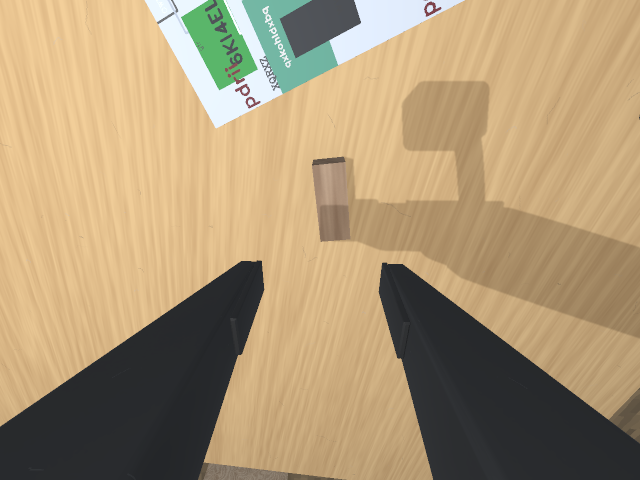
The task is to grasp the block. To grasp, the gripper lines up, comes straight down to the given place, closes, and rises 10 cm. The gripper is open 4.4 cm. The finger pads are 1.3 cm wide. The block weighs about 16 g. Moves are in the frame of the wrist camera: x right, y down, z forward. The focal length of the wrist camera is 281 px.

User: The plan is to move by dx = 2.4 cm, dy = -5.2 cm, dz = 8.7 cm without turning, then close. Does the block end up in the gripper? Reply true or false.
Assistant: false

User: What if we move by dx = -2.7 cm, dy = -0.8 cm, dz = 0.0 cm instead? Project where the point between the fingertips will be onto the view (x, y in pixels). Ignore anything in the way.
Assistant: [251, 255]
